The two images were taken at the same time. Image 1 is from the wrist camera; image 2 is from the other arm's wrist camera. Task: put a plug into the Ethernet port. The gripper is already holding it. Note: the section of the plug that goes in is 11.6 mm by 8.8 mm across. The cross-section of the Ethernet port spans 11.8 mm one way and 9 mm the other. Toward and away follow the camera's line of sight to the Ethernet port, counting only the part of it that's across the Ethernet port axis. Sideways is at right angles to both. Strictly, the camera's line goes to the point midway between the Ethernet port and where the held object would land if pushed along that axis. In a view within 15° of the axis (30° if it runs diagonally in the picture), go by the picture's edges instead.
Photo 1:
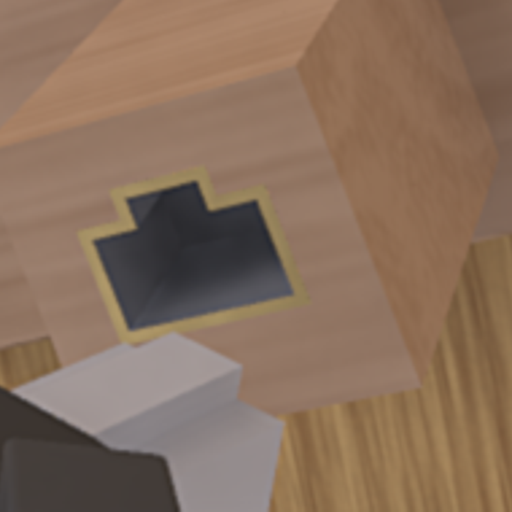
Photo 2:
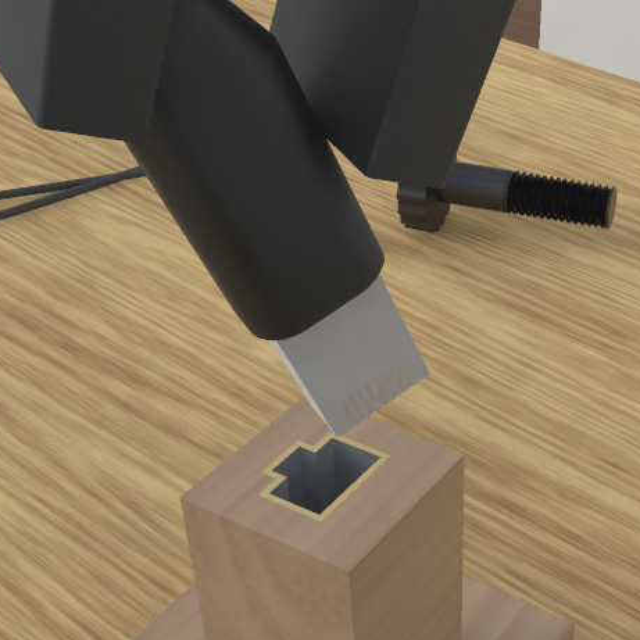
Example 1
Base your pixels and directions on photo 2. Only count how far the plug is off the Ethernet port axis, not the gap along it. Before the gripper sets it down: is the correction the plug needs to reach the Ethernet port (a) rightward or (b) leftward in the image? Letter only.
b

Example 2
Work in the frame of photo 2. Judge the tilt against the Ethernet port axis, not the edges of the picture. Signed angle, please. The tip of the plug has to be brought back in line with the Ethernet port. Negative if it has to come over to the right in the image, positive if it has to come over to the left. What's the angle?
21°

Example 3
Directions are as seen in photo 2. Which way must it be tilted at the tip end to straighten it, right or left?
left

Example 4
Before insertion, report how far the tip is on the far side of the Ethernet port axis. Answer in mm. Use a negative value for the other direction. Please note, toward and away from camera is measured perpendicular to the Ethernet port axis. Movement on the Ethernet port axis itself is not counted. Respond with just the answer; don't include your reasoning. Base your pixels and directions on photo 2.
-2.4

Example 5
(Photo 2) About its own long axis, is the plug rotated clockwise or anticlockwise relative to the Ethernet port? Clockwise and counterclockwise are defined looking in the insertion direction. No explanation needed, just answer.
clockwise

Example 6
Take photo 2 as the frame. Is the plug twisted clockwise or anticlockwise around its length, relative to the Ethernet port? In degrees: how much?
clockwise, 30°

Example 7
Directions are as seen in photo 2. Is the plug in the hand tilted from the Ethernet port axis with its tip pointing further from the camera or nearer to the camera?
further

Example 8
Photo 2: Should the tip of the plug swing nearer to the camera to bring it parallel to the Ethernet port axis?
yes
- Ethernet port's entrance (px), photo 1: [191, 266]
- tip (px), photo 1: [196, 429]
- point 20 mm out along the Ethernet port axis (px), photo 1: [109, 399]
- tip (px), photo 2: [371, 391]
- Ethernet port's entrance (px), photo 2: [326, 475]
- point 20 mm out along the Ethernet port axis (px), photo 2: [314, 322]
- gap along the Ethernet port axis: 12.8 mm
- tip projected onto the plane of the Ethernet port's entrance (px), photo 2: [375, 486]
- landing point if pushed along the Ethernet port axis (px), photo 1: [241, 341]

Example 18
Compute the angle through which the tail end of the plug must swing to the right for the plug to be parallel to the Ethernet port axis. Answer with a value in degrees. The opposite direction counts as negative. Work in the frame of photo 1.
21

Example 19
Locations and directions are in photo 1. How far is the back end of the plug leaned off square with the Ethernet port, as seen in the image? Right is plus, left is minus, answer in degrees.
-21°
